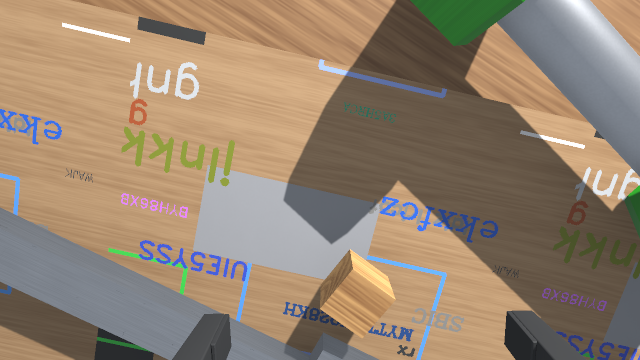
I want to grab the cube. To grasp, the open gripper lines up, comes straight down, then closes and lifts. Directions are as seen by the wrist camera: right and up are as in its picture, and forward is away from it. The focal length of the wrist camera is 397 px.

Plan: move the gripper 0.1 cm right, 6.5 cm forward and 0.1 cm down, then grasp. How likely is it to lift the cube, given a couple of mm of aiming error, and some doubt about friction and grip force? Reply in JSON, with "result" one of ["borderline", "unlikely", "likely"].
{"result": "borderline"}

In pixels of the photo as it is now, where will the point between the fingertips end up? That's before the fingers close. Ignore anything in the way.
(351, 276)
